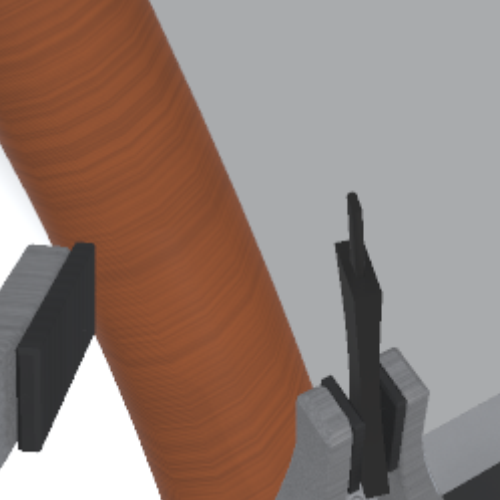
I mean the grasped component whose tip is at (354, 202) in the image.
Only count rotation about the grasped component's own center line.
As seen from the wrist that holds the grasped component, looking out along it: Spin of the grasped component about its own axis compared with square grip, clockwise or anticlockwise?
Anticlockwise
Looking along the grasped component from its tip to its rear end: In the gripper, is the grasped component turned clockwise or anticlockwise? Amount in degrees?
Clockwise, 17.7 degrees
